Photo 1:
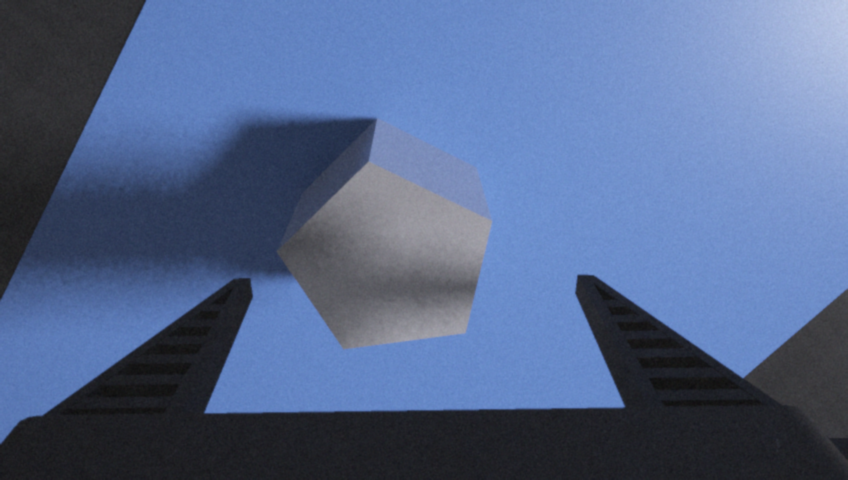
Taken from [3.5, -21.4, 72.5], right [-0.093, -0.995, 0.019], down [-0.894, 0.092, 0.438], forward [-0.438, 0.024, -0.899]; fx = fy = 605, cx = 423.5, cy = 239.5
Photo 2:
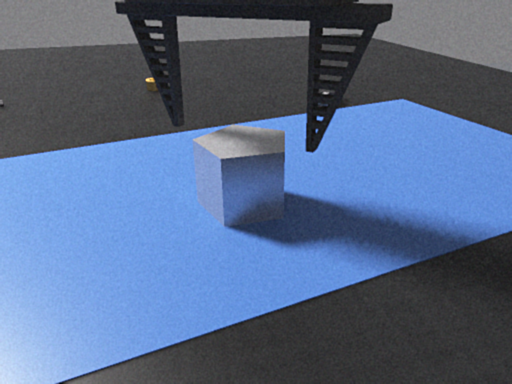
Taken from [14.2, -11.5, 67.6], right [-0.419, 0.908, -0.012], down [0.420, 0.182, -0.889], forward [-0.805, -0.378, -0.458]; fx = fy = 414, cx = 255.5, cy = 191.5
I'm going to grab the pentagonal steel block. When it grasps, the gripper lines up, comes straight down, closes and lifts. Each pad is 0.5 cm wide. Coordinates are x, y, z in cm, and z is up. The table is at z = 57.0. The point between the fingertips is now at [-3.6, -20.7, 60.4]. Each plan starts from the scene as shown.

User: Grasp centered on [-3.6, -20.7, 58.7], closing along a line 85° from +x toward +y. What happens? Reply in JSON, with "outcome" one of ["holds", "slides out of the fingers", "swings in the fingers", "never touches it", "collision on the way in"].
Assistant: {"outcome": "holds"}

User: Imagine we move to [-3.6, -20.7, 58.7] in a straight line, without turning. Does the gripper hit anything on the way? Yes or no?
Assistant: No

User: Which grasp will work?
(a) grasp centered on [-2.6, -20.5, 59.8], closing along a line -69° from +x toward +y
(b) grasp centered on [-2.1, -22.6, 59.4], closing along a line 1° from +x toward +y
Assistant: (a)

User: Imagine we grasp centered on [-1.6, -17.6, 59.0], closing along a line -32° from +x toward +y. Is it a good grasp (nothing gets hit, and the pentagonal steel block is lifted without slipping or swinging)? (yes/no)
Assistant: no

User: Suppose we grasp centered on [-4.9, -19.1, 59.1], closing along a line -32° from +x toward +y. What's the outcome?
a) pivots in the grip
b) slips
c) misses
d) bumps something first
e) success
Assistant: d

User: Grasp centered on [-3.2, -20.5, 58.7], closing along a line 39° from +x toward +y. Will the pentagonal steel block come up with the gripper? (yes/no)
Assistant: yes

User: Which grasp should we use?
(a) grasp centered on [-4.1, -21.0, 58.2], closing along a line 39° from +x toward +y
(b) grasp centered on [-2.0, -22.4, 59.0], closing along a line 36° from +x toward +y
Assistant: (a)

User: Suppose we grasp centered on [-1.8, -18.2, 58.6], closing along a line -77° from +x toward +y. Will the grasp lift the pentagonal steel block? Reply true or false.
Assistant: false

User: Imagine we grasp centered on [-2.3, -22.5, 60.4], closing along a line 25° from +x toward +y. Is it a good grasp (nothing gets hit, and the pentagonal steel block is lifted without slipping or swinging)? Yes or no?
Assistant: No

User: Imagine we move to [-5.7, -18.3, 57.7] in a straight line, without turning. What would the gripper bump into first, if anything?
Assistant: Nothing

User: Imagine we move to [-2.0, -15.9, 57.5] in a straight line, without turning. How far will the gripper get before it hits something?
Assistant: About 2.6 cm
